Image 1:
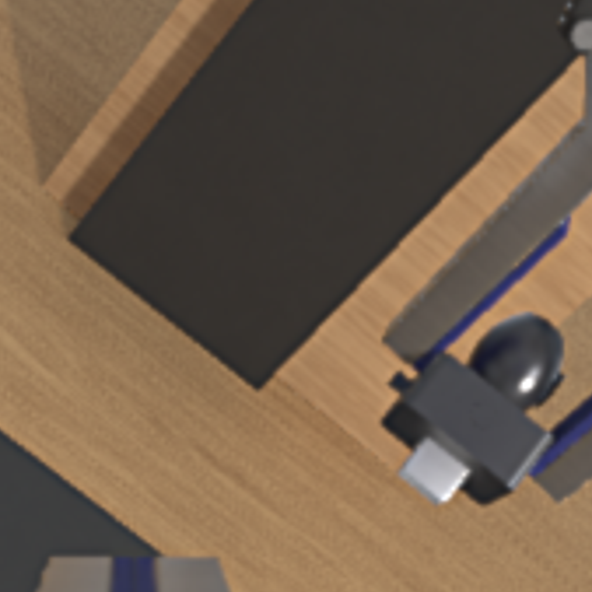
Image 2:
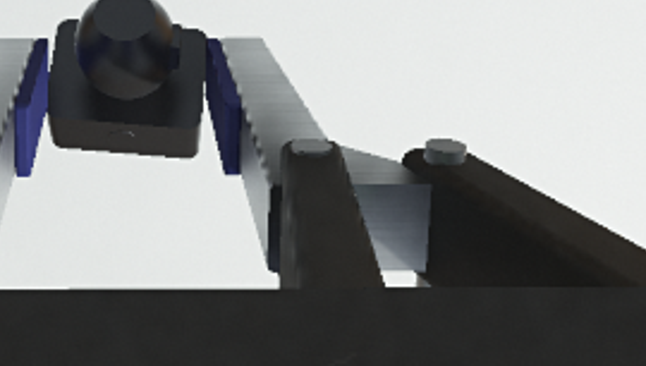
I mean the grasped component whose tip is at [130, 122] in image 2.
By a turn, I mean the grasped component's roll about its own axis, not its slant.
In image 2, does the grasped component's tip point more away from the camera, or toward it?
Away
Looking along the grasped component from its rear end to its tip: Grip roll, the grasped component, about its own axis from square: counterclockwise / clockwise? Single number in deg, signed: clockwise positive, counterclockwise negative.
6
